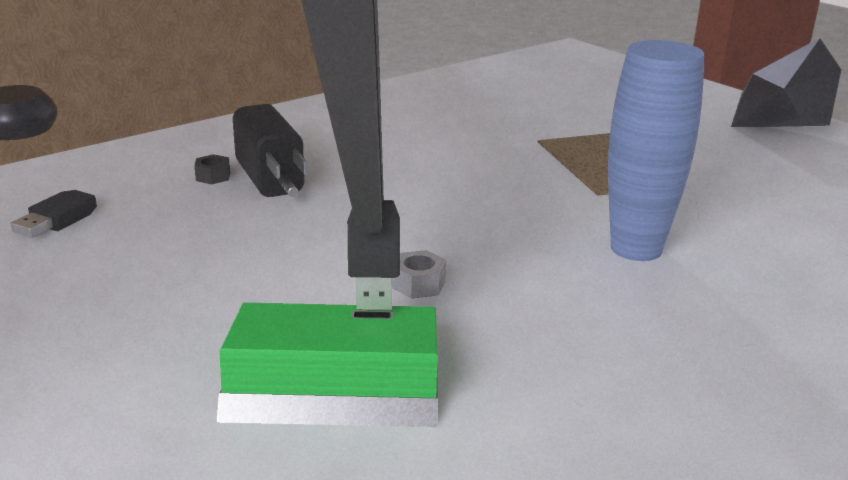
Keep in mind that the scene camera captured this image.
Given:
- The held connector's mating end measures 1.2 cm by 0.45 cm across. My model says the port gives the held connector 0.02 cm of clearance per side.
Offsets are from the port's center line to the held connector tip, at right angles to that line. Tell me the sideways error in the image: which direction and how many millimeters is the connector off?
Right, 0.7 mm

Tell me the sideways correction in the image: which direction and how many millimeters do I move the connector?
Left, 0.7 mm

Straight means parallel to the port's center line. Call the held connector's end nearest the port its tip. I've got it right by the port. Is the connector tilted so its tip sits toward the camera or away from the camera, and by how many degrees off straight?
Tip toward the camera, 4°

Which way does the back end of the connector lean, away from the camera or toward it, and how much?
Away from the camera, 4 degrees.

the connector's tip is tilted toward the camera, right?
yes
